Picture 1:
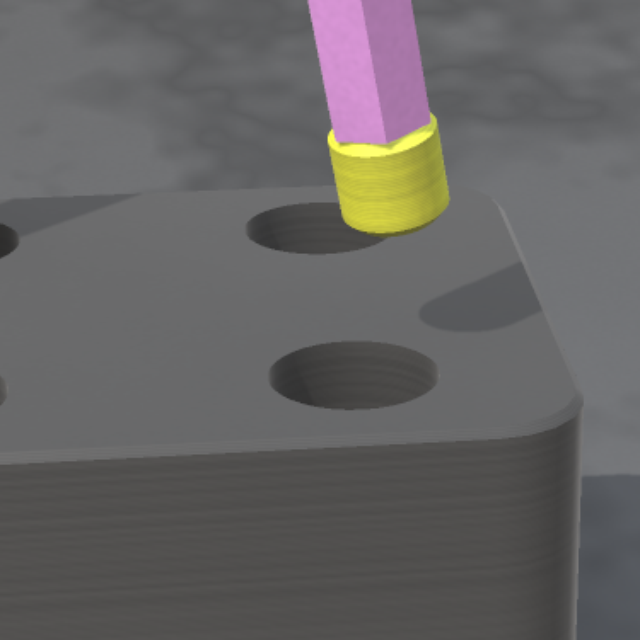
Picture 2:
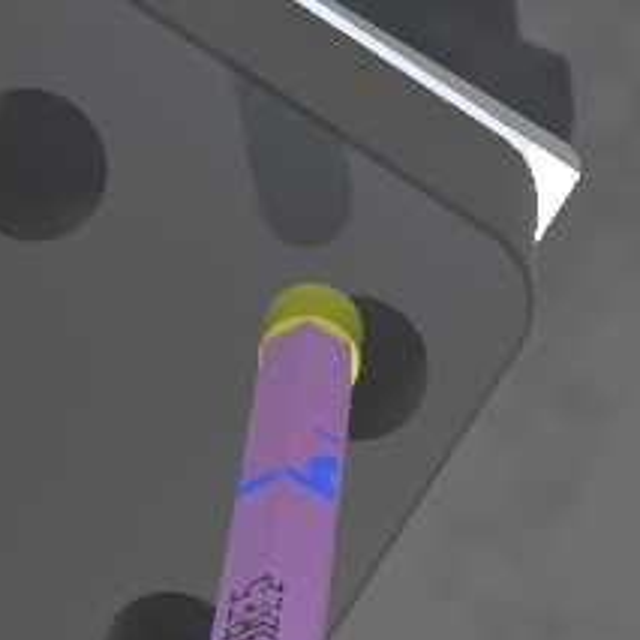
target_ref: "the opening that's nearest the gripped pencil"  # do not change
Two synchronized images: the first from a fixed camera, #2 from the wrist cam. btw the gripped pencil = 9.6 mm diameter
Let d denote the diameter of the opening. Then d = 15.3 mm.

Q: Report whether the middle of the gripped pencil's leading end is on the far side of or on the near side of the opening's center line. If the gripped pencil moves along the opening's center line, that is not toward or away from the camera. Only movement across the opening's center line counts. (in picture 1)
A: Far side
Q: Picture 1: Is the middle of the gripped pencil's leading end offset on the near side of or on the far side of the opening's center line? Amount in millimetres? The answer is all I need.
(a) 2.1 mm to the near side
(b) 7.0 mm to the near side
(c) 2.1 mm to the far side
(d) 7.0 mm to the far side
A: d
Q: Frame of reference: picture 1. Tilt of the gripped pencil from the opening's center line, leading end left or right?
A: Right
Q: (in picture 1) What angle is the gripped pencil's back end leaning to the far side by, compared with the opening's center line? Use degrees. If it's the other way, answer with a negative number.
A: -8
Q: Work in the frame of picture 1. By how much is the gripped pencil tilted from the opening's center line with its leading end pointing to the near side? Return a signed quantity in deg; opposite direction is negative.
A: -8
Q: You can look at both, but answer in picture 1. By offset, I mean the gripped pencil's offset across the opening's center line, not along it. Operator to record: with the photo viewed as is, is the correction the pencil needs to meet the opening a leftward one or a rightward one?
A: Leftward
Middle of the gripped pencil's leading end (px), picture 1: x=397, y=215
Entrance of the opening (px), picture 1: x=353, y=374
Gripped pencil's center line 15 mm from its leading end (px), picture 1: x=369, y=59
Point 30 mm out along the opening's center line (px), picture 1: x=348, y=40
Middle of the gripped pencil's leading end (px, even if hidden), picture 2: x=313, y=324
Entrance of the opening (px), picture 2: x=354, y=369
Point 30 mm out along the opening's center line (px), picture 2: x=332, y=448
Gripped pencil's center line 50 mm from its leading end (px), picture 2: x=276, y=584
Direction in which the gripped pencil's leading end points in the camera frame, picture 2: [-0.01, -0.58, 0.82]
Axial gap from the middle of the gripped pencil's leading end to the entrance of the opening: 12.2 mm
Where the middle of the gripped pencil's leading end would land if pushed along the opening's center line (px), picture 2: x=323, y=296
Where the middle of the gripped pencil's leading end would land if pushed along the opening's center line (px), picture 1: x=398, y=343
